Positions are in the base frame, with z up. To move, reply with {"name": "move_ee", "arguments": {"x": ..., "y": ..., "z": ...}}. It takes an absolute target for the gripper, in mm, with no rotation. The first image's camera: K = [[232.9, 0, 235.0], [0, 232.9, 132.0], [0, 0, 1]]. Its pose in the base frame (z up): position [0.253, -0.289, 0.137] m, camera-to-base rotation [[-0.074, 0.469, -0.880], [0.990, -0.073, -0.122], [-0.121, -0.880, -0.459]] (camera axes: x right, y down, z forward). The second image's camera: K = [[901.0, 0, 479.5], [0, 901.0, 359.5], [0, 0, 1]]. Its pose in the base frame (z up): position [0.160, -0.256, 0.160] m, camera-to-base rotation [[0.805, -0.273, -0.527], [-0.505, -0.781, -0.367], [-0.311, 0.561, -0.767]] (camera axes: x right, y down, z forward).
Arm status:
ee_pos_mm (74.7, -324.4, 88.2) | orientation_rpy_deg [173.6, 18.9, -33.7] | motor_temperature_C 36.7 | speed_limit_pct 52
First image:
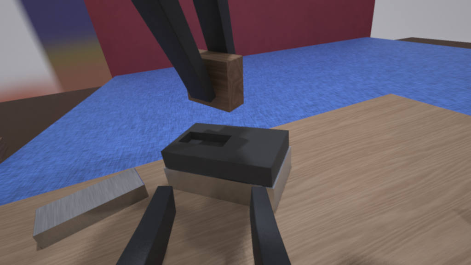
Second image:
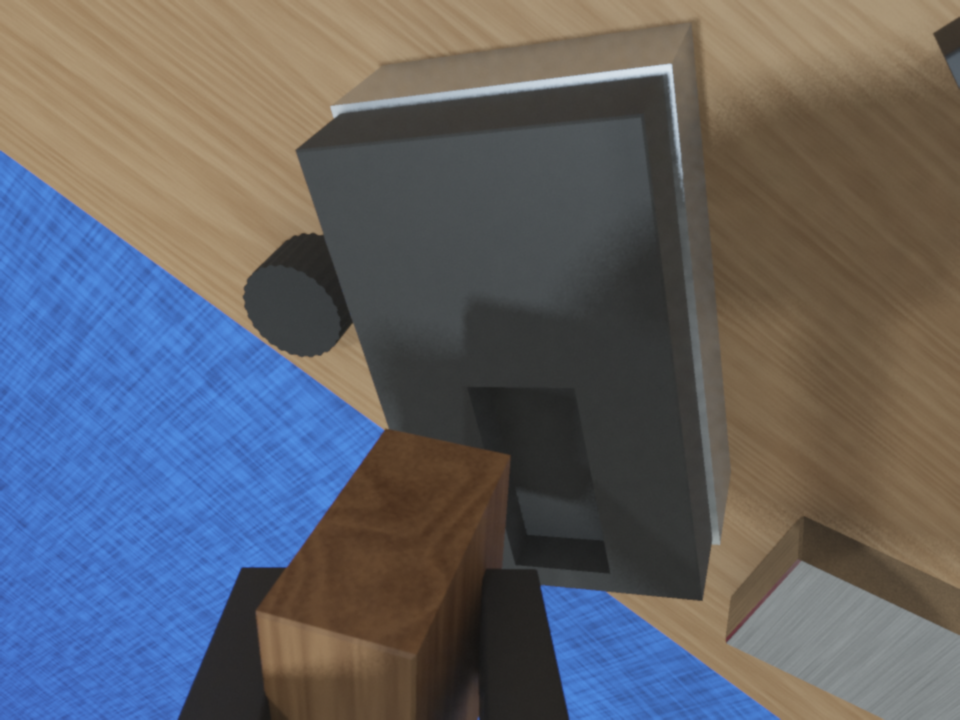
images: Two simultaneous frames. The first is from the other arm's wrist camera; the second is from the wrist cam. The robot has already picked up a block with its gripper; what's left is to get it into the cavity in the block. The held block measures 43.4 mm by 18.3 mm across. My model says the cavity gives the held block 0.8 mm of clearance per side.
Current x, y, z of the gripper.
(74.7, -324.4, 88.2)
